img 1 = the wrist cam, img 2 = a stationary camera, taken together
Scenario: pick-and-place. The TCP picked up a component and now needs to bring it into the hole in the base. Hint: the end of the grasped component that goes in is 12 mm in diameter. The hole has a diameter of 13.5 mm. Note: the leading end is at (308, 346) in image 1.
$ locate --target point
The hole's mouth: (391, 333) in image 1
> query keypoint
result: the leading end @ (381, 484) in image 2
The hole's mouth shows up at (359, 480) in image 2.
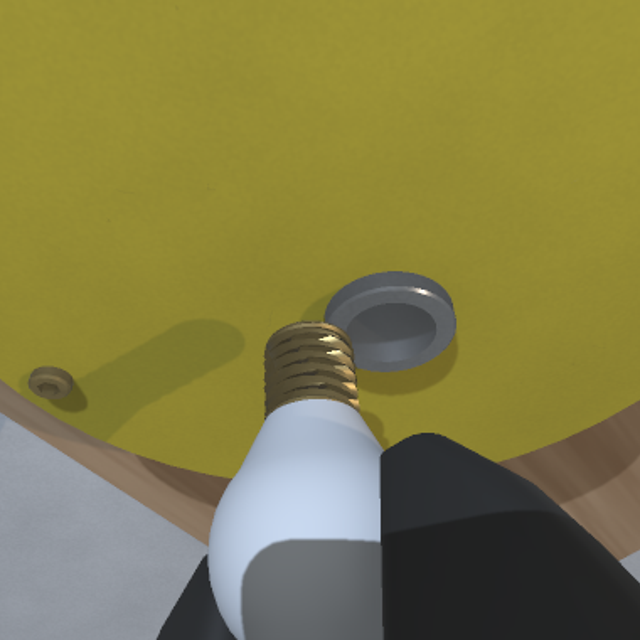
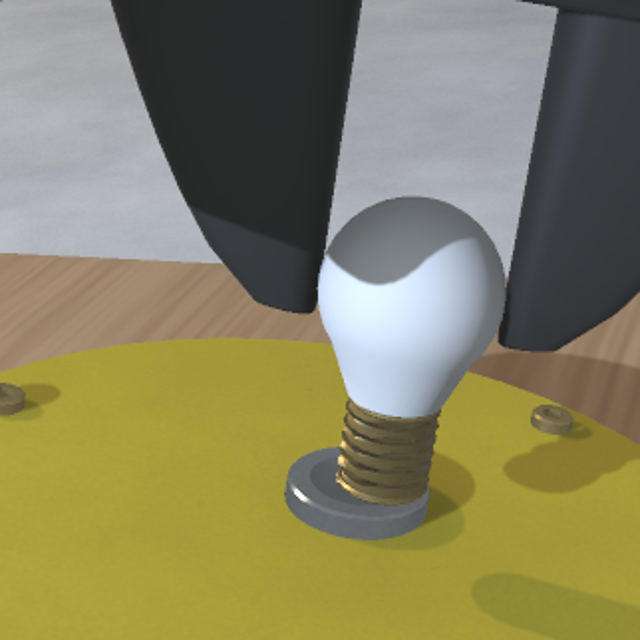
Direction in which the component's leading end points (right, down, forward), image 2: [-0.16, 0.96, 0.23]
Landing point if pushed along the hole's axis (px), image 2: (373, 534)
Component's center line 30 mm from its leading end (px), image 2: (417, 259)
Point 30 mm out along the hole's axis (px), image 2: (391, 275)
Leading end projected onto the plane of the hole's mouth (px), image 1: (308, 306)
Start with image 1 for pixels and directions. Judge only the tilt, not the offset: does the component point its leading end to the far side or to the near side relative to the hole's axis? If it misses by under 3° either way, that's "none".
none
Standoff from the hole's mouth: 7 mm
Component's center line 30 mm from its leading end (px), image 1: (321, 588)
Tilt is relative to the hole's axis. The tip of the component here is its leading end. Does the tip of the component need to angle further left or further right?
Further right
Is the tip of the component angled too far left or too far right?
Too far left
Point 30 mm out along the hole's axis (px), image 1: (418, 537)
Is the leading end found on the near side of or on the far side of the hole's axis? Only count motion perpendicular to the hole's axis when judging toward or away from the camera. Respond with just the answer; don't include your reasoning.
Near side
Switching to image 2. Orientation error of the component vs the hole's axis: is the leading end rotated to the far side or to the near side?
Near side
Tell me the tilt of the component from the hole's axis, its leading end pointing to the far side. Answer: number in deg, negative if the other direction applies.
-2
